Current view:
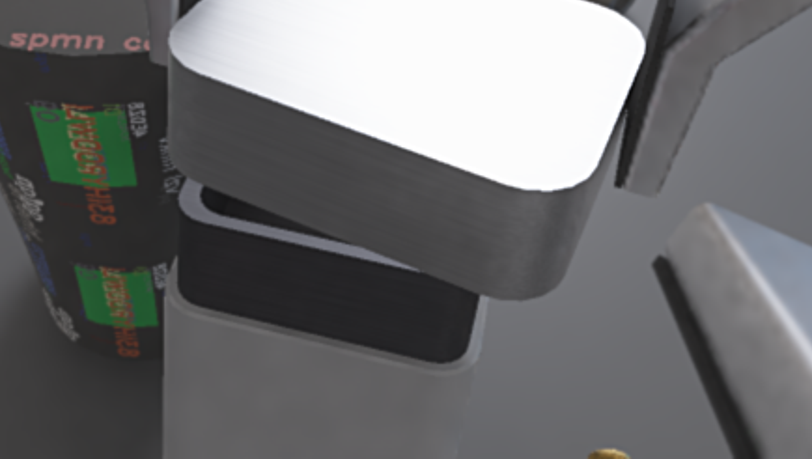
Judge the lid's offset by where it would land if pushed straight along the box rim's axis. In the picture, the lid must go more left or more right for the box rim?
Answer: More left

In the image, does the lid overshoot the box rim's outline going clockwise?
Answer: Yes.

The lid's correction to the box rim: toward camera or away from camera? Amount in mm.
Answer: Away from camera, 22.0 mm.

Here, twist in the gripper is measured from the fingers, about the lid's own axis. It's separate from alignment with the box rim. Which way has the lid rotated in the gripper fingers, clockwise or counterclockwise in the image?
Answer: Clockwise
